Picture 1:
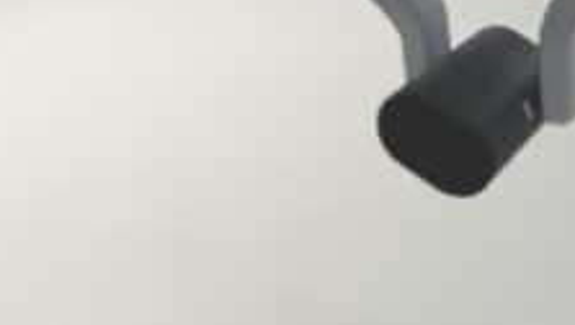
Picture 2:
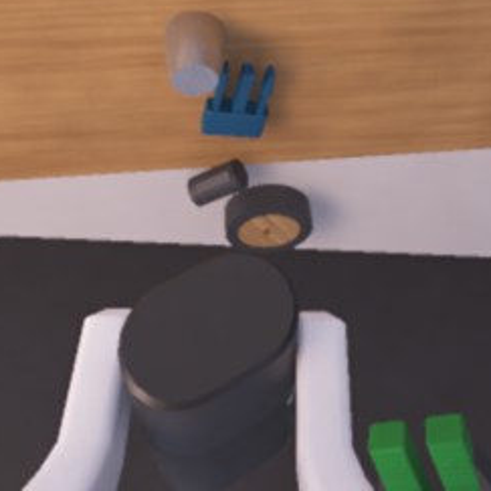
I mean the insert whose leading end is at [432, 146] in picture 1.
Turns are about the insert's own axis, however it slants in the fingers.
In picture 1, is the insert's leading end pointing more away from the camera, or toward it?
Toward

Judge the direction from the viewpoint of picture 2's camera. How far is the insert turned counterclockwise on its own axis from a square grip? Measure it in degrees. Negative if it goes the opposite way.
31

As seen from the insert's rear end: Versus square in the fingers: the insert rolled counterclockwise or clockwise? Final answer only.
Counterclockwise
